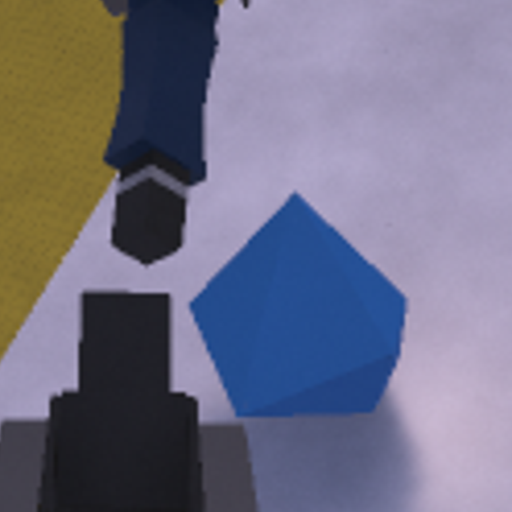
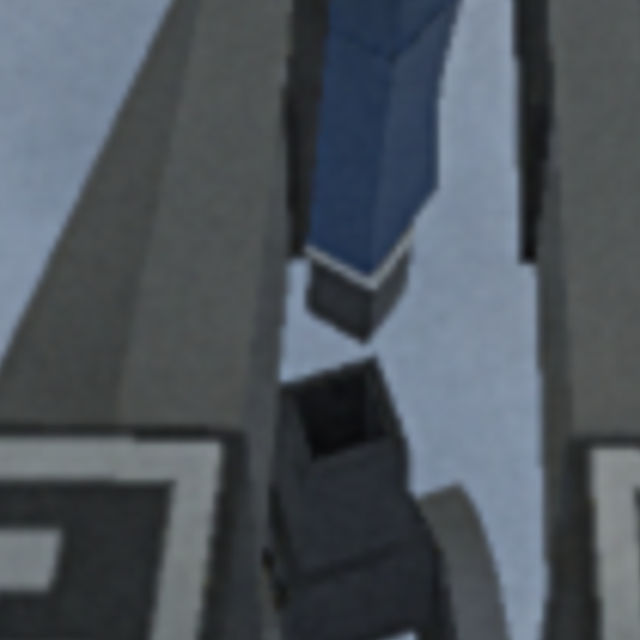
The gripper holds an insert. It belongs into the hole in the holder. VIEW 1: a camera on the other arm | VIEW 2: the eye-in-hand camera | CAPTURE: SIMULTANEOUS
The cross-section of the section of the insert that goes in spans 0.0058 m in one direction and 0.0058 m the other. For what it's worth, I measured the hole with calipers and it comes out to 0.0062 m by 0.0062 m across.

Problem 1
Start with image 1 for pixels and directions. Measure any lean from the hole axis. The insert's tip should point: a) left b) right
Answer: b
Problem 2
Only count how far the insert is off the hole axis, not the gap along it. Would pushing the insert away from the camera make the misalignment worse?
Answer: Yes
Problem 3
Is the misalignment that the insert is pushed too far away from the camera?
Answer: Yes
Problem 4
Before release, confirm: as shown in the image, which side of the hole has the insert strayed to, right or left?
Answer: Right
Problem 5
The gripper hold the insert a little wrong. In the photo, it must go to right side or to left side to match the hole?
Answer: Left side
